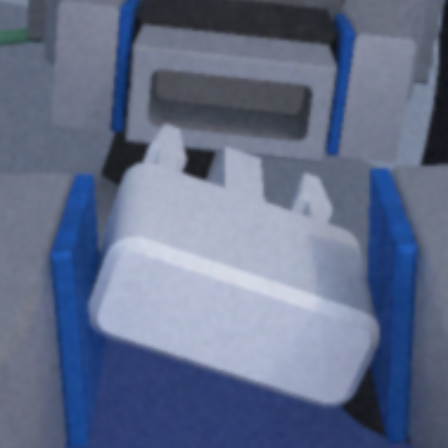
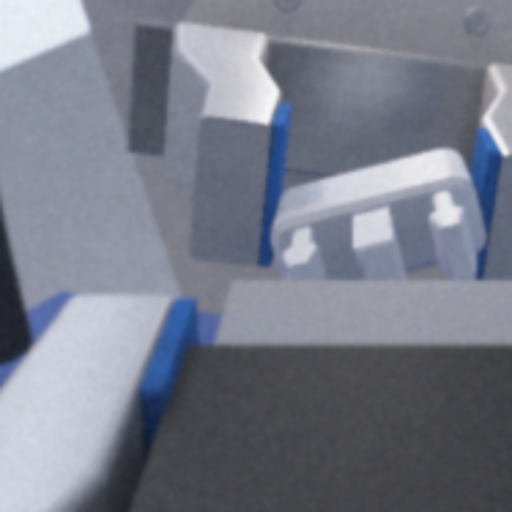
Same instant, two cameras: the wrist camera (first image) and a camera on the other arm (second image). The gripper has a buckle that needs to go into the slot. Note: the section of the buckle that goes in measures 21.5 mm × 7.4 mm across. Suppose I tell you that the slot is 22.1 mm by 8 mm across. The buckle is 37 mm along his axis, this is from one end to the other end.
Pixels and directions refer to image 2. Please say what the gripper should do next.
Tilt the buckle's tail end 5° nearer to the camera, pivoting on its tip. Roll it 14° anticlockwise, as seen from its tail end. Move the buckle 0.8 mm to the right and 2.6 mm nearer to the camera. Then slide it straight in.
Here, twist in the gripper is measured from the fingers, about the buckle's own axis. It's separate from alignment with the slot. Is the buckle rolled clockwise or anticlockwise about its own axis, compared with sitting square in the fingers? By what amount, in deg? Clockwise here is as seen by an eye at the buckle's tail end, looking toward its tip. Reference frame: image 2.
clockwise, 22°
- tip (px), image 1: (231, 178)
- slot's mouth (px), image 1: (229, 105)
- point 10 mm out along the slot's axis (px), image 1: (228, 123)
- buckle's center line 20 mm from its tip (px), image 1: (233, 250)
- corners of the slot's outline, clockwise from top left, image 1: (151, 68), (314, 86), (306, 142), (146, 125)
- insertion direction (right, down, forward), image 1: [0.02, -0.34, 0.94]
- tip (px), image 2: (381, 275)
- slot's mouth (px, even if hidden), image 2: (388, 348)
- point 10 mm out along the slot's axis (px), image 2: (388, 308)
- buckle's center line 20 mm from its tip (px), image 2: (378, 233)
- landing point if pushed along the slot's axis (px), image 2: (380, 373)
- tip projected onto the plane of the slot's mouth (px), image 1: (233, 124)
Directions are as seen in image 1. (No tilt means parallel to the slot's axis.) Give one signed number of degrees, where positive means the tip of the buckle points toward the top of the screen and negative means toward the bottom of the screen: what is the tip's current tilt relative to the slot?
5
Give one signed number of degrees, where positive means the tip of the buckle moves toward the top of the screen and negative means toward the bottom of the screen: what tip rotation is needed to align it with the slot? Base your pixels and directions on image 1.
-5
